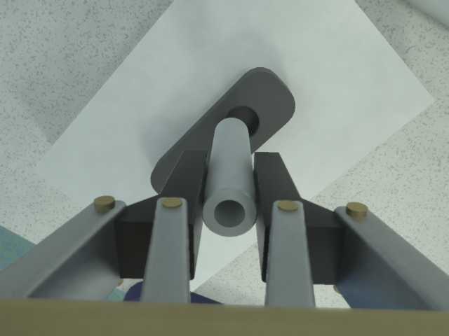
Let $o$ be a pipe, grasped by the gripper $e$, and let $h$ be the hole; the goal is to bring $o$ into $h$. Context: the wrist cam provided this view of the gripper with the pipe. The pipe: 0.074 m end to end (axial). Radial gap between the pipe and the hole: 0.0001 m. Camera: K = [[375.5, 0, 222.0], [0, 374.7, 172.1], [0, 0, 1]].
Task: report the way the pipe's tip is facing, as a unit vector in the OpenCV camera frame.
[0.03, -0.39, 0.92]
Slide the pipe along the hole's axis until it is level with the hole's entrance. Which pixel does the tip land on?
(231, 128)
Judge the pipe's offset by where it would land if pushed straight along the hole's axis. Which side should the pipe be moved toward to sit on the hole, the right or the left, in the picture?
right
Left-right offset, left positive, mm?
4.8 mm
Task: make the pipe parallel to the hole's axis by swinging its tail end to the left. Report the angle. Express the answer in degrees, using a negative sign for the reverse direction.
1
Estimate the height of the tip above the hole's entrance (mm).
8.5
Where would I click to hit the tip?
(231, 134)
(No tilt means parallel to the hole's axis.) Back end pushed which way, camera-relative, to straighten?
Away from the camera.
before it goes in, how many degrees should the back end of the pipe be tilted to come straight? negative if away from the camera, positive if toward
-2°
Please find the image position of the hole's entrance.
(242, 122)
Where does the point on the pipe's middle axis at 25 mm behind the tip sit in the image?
(231, 152)
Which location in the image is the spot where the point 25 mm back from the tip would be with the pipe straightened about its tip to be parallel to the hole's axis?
(229, 154)
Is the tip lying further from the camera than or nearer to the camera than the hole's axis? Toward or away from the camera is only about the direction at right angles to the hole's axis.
further
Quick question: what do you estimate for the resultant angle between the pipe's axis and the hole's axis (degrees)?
2
